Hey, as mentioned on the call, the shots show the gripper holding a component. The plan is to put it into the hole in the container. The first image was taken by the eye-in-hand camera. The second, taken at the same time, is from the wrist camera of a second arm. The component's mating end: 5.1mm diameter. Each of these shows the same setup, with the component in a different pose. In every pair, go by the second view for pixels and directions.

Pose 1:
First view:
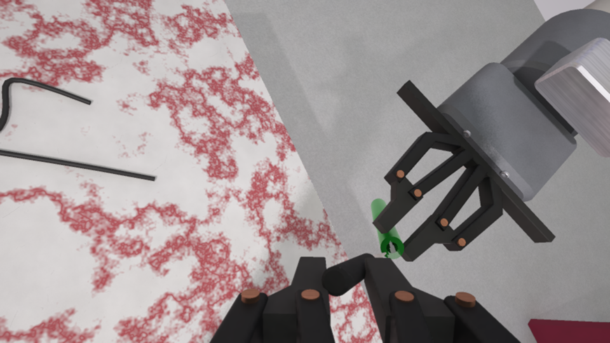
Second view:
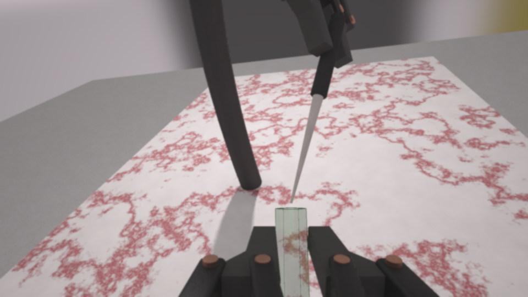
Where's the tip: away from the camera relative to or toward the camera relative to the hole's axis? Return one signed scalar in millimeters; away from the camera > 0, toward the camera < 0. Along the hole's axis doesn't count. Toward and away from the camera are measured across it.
4.5

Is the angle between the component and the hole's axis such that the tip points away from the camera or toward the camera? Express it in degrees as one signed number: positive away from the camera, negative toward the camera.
-3.1

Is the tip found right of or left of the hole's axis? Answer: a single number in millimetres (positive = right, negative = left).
0.2
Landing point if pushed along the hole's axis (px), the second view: (291, 209)

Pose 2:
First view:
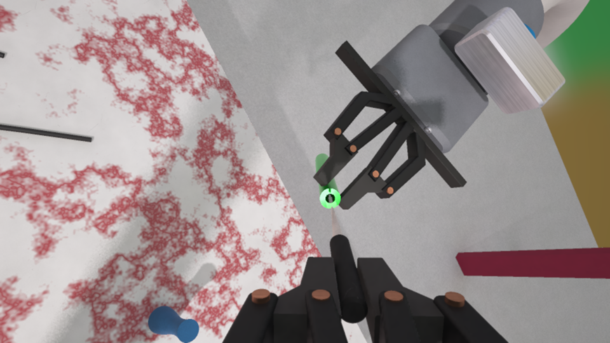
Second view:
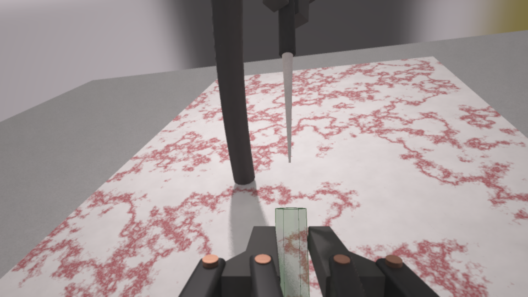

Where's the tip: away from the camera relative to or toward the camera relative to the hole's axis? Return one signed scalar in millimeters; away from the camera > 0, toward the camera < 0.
0.0

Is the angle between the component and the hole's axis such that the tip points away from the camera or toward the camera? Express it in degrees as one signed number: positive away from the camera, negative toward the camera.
0.0

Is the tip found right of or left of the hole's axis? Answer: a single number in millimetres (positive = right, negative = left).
0.0
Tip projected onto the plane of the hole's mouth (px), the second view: (290, 208)

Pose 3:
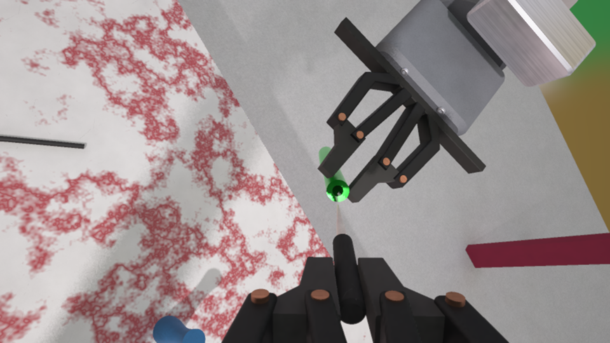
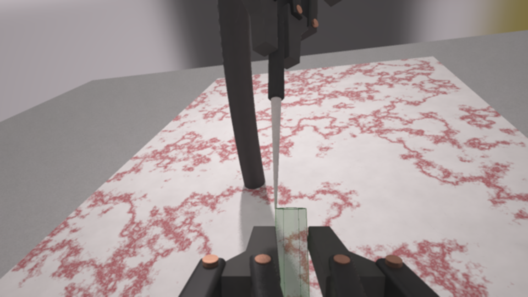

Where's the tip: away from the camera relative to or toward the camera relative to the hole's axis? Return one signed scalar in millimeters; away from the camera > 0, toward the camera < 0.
5.4

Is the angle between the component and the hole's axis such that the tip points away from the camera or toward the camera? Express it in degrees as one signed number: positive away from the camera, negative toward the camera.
-2.2

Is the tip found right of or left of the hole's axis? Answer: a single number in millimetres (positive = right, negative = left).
-6.3
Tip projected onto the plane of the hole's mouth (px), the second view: (275, 209)
